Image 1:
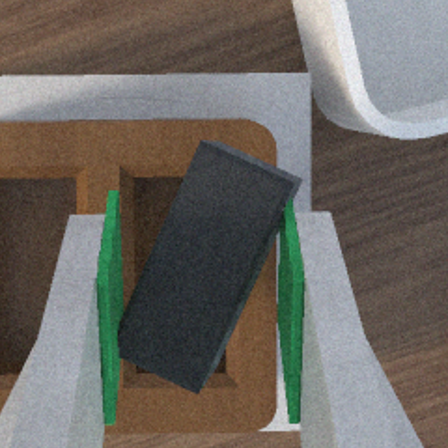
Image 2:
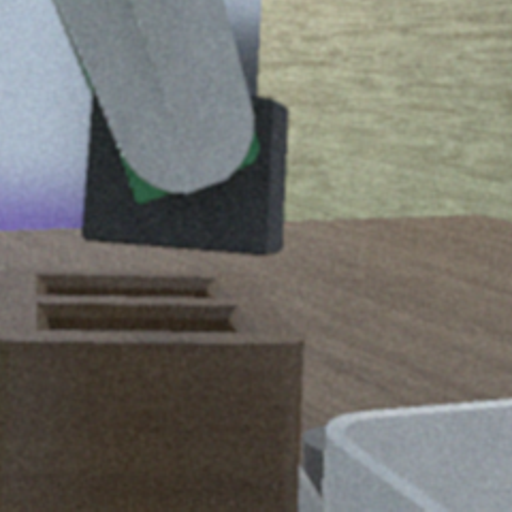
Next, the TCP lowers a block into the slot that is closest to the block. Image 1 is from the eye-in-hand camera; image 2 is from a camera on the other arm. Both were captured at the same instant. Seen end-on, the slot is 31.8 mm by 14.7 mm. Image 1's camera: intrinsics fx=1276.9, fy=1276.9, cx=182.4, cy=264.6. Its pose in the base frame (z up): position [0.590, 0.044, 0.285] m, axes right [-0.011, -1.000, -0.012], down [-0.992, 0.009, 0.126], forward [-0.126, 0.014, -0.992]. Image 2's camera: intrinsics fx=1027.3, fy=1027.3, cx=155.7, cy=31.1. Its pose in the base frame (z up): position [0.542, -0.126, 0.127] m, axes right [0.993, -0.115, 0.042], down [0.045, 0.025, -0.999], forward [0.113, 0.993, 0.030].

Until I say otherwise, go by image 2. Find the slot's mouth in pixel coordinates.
(143, 317)

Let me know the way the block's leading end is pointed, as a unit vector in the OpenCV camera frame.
[-0.07, 0.99, -0.16]

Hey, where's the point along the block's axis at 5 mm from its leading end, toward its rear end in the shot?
(184, 216)

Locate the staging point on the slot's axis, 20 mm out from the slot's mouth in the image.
(148, 197)

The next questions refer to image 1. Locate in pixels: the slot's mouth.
(180, 277)

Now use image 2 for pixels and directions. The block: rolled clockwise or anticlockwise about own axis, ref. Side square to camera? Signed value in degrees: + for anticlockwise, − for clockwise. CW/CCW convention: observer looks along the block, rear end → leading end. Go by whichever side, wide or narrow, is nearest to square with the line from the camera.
-16.1

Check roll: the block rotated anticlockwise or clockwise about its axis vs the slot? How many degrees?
clockwise, 24.7 degrees

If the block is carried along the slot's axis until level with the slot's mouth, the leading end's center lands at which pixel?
(179, 326)

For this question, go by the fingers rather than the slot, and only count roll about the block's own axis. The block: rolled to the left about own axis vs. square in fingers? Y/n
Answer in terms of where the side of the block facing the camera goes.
yes

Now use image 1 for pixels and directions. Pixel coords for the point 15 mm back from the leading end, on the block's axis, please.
(207, 262)

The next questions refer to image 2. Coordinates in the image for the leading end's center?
(182, 247)

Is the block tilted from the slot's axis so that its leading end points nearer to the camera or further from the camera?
nearer

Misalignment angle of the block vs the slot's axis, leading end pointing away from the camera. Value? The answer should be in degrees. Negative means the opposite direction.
-7.4

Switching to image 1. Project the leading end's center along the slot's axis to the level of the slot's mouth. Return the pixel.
(218, 244)

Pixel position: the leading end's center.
(219, 254)

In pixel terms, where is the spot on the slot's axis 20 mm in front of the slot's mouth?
(178, 296)

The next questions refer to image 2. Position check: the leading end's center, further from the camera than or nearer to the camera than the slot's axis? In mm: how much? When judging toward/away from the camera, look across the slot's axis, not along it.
nearer, 5 mm

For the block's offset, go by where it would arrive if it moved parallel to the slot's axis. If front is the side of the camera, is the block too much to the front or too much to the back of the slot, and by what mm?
Too much to the front, 5 mm.

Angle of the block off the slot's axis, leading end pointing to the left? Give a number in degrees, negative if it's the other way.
1.3

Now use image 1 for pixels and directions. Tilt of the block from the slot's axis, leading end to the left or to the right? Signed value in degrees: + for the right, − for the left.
7.2

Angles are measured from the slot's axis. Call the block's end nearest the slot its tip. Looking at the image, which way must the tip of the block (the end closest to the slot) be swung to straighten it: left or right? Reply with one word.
left

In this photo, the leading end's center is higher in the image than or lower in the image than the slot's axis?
higher
